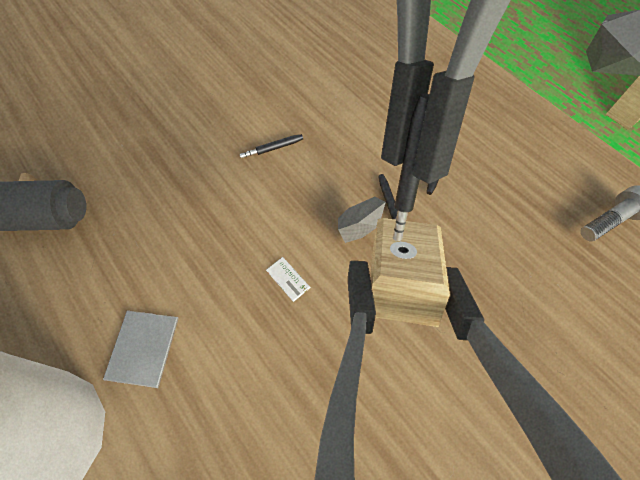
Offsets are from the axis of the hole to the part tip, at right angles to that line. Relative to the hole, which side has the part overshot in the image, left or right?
Left
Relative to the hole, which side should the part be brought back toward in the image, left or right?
Right
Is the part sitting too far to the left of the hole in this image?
Yes
